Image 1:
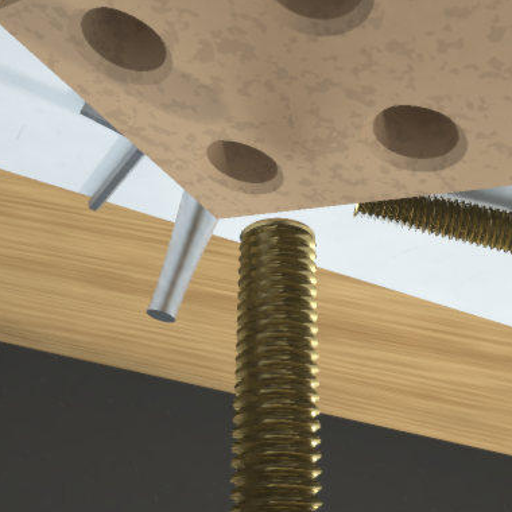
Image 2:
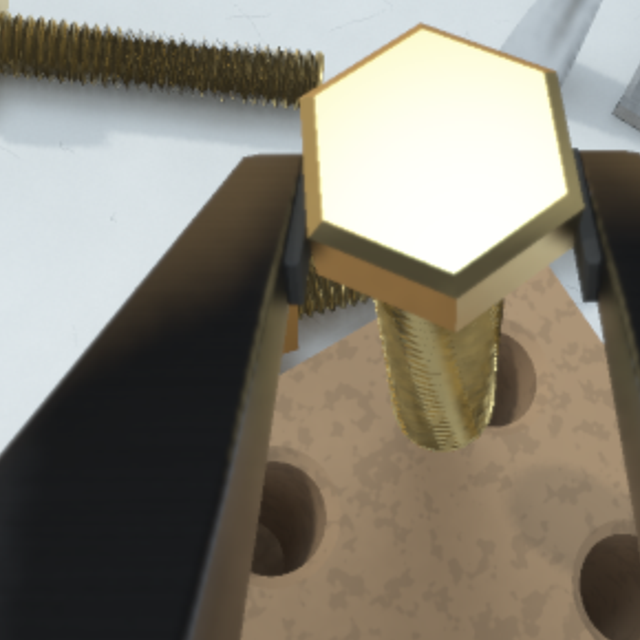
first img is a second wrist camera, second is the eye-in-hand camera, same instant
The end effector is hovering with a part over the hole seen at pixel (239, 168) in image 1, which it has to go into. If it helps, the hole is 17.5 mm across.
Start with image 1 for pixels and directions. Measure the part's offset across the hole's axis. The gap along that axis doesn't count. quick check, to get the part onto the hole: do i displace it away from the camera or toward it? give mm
away from the camera, 14 mm
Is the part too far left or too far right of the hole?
right
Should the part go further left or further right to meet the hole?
left
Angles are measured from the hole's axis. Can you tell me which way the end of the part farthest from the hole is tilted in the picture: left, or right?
Right
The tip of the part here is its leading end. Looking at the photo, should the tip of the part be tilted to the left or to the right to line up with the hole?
To the right.
